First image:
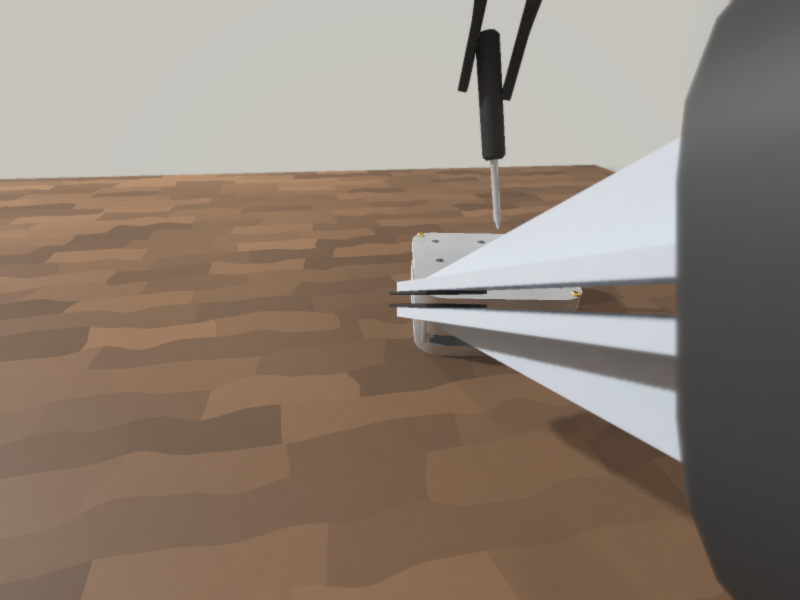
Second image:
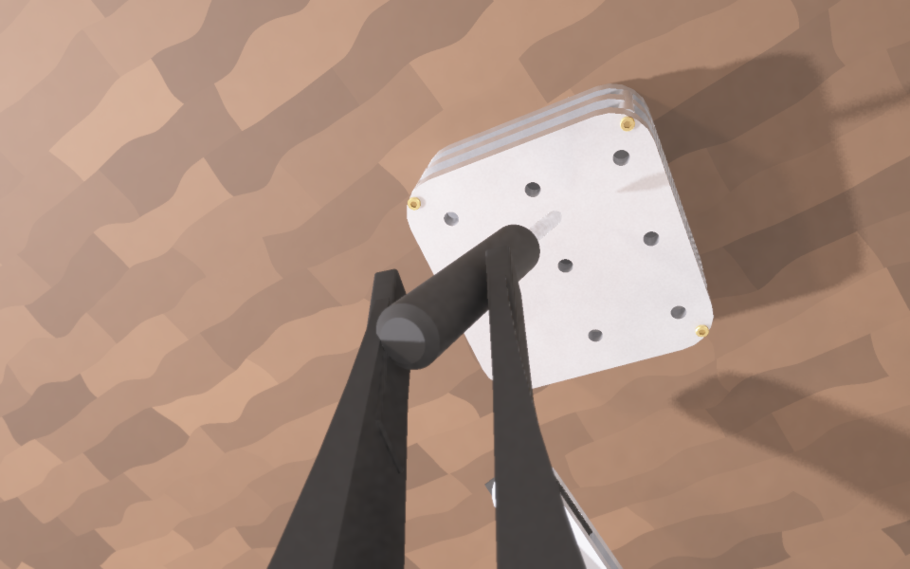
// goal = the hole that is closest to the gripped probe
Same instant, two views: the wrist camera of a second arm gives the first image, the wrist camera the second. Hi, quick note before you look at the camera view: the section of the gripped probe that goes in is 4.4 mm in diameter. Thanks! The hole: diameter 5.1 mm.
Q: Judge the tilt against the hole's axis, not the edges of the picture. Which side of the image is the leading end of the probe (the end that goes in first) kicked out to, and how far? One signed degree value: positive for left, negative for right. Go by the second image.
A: -14°

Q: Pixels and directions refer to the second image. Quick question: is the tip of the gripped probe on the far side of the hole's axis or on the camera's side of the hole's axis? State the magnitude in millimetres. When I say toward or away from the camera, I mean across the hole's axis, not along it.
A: 1.5 mm to the far side

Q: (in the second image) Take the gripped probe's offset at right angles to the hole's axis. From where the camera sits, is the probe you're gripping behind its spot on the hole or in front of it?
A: Behind

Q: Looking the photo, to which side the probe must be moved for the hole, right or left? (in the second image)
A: Left

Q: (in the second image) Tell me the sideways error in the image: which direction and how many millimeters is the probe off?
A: Right, 9.5 mm

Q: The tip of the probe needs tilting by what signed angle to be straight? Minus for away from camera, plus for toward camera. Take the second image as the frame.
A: +8°

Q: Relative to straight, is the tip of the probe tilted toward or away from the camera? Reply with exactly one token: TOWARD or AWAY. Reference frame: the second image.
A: AWAY
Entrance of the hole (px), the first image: (481, 242)
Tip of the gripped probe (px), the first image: (497, 229)
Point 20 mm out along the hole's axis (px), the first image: (485, 210)
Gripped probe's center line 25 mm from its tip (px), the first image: (495, 186)
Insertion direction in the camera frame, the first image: [-0.02, 0.87, 0.50]
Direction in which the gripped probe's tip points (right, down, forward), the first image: [0.12, 0.96, 0.27]
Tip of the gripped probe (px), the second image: (560, 213)
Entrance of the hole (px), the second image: (532, 189)
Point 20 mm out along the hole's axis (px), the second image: (526, 215)
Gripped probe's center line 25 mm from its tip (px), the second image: (535, 233)
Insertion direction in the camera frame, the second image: [0.17, -0.49, 0.86]
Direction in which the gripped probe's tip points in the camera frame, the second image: [0.39, -0.30, 0.87]
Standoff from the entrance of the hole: 11.0 mm
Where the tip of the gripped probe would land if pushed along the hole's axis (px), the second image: (562, 198)
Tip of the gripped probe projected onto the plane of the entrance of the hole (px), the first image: (495, 246)
